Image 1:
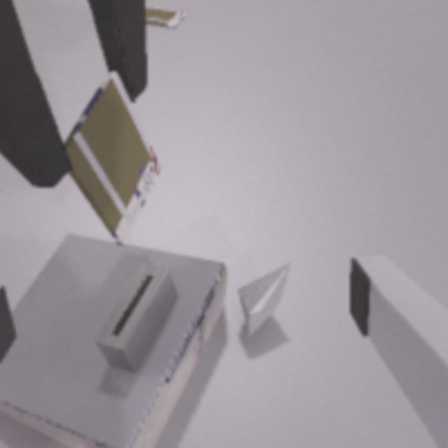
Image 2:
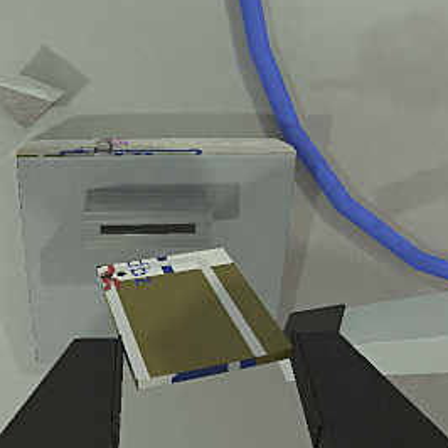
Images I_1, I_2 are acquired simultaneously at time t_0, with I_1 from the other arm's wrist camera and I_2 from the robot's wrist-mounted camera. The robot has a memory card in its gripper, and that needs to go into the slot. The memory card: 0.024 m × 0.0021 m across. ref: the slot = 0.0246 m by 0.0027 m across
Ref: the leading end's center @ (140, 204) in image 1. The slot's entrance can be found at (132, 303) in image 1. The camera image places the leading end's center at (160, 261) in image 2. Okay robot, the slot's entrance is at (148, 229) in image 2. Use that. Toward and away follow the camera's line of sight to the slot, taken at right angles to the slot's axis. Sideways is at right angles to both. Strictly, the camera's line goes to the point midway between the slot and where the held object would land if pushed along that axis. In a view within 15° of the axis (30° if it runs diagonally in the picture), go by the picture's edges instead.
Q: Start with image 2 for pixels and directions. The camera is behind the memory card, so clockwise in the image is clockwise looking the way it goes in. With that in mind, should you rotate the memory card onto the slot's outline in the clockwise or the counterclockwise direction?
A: Rotate it in the clockwise direction.
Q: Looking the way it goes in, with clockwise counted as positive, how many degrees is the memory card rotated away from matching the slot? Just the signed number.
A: -2
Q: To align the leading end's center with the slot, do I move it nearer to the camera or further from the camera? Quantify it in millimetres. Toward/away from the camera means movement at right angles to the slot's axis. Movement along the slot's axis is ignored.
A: Further, 17.1 mm
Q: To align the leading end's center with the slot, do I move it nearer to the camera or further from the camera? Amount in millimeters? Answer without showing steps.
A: Further, 17.1 mm
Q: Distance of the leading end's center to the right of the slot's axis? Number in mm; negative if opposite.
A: 1.9
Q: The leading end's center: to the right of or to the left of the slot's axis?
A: Right
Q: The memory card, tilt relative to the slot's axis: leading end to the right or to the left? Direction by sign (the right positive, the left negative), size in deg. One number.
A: -11
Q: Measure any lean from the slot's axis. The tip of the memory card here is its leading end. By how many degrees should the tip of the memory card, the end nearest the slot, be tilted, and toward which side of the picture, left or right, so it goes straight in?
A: 11° to the right
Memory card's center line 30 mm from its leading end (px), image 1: (90, 117)
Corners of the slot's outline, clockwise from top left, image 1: (146, 274), (153, 275), (118, 335), (110, 333)
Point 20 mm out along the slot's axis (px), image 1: (113, 261)
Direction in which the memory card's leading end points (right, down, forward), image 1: [0.26, 0.48, 0.84]
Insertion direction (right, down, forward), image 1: [0.19, 0.63, 0.75]
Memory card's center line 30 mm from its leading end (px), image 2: (213, 361)
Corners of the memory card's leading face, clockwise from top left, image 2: (96, 266), (222, 247), (222, 256), (97, 276)
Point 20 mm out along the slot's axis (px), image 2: (152, 270)
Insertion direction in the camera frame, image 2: [-0.09, -0.41, 0.91]
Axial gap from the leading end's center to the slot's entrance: 44.7 mm
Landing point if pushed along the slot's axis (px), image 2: (148, 168)
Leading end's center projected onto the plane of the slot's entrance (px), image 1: (181, 315)
